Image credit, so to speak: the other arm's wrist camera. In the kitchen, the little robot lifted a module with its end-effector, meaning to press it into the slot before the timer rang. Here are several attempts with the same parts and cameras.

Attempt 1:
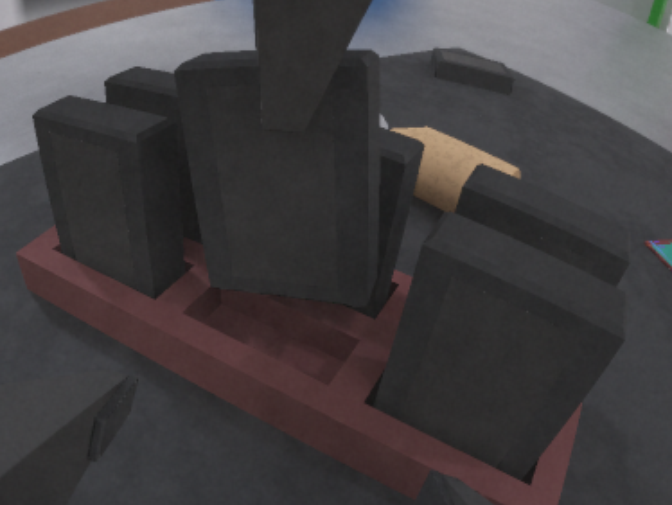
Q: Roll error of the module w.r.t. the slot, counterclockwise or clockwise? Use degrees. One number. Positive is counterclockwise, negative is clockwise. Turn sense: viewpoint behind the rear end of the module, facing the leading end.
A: 13
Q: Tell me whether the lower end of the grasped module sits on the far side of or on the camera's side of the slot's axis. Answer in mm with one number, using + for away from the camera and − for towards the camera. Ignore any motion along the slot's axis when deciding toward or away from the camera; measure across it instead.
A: 4.4
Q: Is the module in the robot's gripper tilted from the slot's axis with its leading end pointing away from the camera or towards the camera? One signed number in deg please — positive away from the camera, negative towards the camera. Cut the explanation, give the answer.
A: -7
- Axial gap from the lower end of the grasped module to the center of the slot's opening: 10.0 mm

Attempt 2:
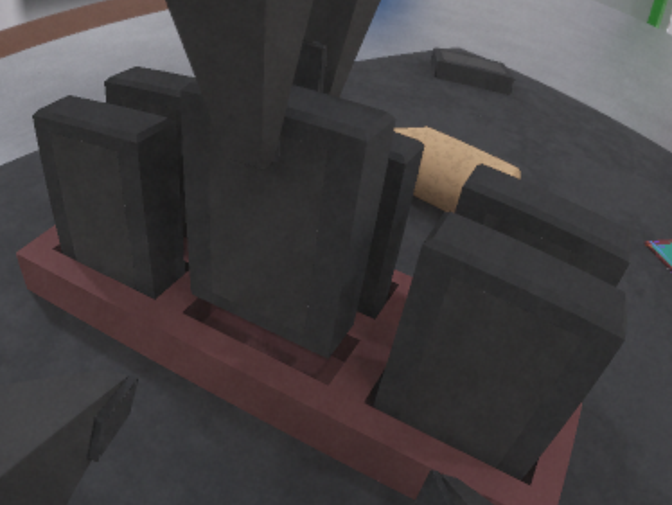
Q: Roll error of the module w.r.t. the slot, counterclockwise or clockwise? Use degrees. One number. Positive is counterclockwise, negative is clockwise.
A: 0
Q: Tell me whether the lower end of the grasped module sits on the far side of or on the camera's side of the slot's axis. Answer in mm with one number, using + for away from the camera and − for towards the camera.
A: 0.0
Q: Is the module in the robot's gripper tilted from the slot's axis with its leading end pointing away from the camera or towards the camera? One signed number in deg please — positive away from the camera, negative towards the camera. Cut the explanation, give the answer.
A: 0
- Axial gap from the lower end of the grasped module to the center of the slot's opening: 4.6 mm

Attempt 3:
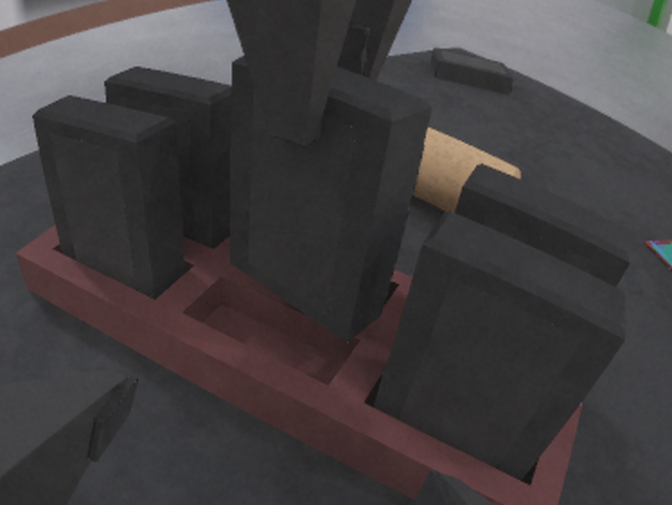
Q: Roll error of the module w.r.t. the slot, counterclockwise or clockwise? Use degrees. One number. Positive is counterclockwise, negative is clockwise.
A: -13
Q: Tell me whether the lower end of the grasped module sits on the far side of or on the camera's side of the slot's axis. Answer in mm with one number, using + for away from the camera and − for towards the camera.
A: 5.1
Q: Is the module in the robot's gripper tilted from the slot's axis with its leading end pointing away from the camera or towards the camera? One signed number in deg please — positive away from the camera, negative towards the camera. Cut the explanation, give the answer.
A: 0
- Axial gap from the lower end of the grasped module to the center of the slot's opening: 7.6 mm

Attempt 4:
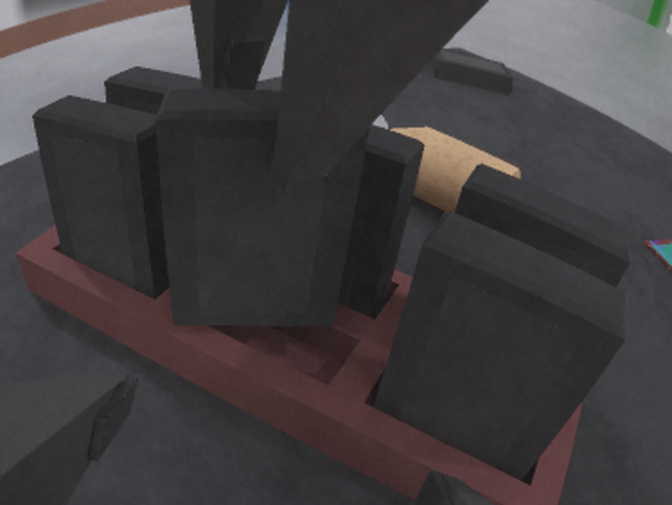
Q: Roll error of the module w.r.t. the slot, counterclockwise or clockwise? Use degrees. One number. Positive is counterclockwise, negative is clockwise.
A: 34
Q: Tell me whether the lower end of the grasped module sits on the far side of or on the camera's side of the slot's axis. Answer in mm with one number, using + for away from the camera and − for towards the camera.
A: 2.8
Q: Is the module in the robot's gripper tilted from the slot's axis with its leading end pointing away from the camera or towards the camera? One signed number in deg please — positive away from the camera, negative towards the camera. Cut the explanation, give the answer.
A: 1
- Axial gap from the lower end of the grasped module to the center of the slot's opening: 2.5 mm

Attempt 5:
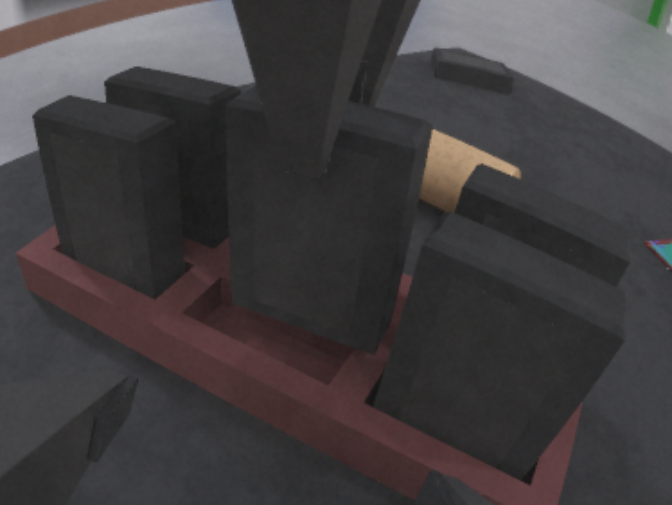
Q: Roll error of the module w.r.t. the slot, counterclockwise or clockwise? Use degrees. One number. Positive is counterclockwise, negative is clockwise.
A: 4
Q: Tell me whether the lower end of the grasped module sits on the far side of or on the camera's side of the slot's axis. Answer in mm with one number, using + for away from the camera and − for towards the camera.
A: 3.7
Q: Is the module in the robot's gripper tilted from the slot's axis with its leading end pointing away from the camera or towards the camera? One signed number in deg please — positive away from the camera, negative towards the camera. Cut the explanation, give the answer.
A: -1
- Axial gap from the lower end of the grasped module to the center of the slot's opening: 1.3 mm

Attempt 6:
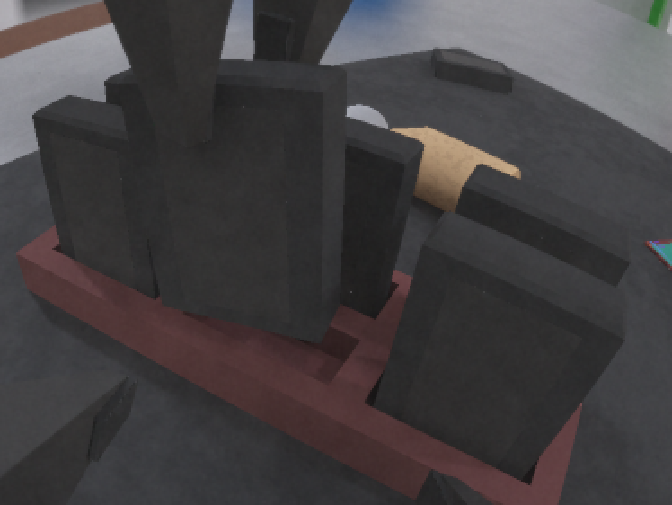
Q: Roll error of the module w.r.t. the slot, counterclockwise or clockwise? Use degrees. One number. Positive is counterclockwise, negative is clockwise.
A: 9
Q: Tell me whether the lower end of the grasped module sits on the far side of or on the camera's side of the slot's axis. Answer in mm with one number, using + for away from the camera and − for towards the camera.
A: -5.7
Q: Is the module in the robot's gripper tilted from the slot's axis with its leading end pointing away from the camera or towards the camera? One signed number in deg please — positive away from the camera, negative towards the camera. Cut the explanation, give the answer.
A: -3
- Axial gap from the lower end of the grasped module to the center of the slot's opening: 10.6 mm

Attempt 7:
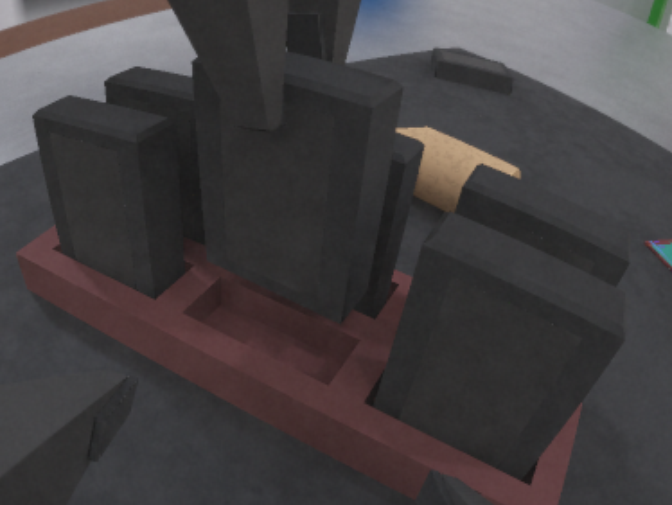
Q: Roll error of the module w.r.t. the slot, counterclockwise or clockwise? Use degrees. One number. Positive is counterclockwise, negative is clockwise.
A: -2
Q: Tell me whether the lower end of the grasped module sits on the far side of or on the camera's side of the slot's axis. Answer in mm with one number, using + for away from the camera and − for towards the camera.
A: 7.1
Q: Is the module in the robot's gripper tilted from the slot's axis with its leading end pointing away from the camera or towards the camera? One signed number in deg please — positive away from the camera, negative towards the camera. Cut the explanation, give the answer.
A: 3
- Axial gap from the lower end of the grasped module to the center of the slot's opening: 9.3 mm

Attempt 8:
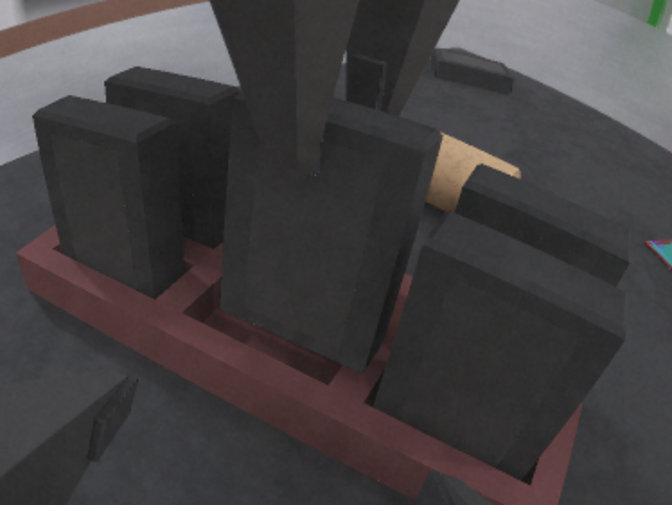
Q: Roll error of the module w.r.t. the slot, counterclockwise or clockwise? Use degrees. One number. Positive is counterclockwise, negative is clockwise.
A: 2
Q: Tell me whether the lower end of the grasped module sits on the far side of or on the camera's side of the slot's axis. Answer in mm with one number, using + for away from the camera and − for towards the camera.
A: -2.5
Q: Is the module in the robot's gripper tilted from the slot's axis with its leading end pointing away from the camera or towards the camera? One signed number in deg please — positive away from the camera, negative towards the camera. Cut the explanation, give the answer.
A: -5
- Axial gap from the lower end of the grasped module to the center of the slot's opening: 2.5 mm
